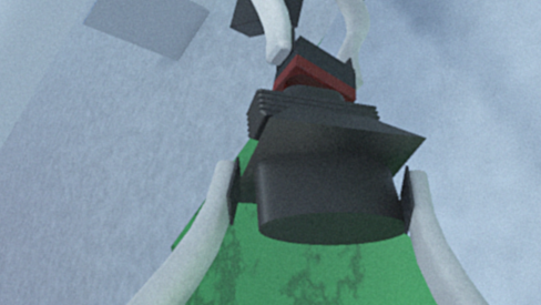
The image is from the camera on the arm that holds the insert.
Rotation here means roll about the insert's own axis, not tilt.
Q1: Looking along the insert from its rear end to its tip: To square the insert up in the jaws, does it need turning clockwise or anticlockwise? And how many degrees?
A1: anticlockwise, 21°
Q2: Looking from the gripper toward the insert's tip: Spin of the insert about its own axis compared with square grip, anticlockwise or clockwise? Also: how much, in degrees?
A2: clockwise, 21°
